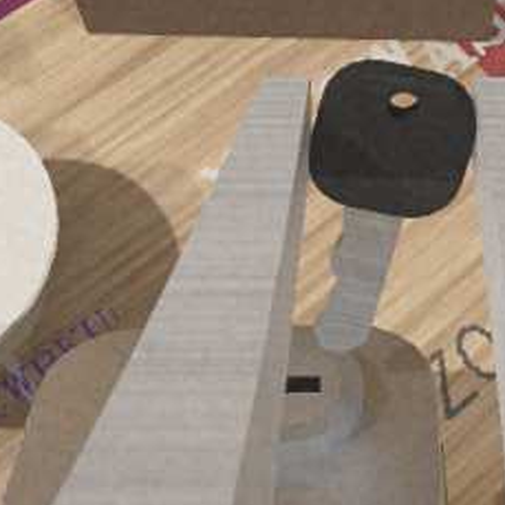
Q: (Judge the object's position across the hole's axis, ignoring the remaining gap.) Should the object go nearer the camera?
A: Yes
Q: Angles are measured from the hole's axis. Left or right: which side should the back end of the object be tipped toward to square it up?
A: Left
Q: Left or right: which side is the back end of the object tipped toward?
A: Right
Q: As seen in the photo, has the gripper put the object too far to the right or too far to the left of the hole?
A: It has put it too far to the right.
